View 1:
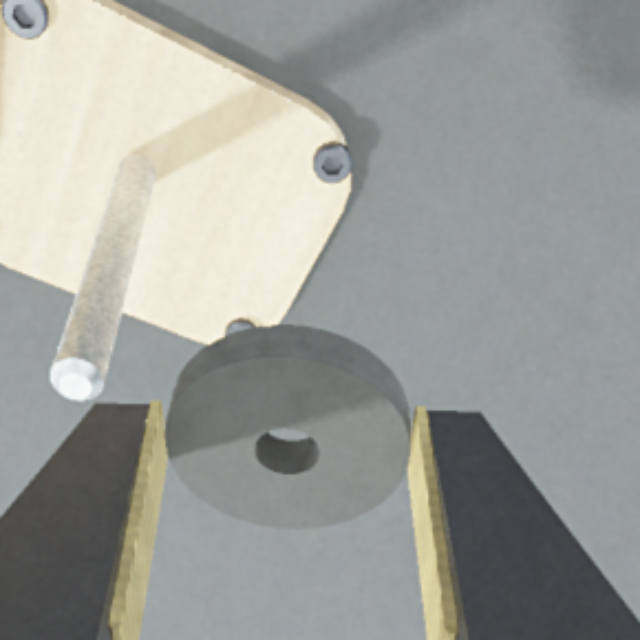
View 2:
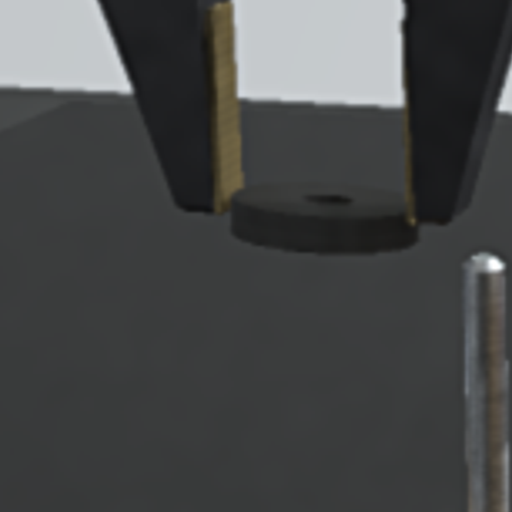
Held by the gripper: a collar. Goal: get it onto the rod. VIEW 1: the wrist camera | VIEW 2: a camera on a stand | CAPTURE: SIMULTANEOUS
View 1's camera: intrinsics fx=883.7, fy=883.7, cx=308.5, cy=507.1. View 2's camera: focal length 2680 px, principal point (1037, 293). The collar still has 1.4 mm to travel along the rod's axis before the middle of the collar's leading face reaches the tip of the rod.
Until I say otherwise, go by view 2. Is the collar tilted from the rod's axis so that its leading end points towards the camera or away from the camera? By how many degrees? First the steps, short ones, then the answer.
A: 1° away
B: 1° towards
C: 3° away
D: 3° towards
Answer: If it were straight, the collar would be seen about 76° from end-on
It's seen about 79° from end-on
Its tail end leans 79 - 76 = 3° away from the camera, so its leading end points towards the camera
=> D
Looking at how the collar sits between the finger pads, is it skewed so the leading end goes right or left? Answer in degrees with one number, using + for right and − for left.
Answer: -3
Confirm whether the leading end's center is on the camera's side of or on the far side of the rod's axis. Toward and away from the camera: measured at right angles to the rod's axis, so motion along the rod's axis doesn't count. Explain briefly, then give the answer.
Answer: View 2: leading end at (325, 235), rod at (483, 257)
View 1: leading end at (290, 417), rod at (75, 386)
Let g be the gap along the axis, d the offset away from view 2's camera, and s the offset to the right in view 2
s ≈ -23.1 mm
In view 2 it looks 3.8 mm out along the axis: 0.97 g + 0.25 d + 0.01 s = 3.8
In view 1 it looks 24.5 mm across the axis (right is positive): 0.62 d - 0.78 s = 24.5
Solving: g = 1.5 mm, d = 10.5 mm
=> far side
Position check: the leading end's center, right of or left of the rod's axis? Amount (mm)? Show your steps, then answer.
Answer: Leading end at (325, 235), rod at (483, 257)
Gap along the axis ≈ 1.4 mm
Pushed straight on, it lands at (326, 244)
Its miss has a component of 156.6 px left
Scale that way ≈ 6.78 px/mm
Offset = 156.6 / 6.78 = 23.1 mm
=> 23.1 mm left
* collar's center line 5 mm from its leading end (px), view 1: (287, 448)
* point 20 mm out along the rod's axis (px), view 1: (39, 510)
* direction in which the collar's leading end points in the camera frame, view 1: [0.06, -0.76, 0.64]
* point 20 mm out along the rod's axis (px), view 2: (480, 126)
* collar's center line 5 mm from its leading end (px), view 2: (327, 203)
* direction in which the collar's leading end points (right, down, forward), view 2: [-0.10, 0.98, 0.20]
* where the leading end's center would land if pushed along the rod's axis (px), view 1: (290, 410)
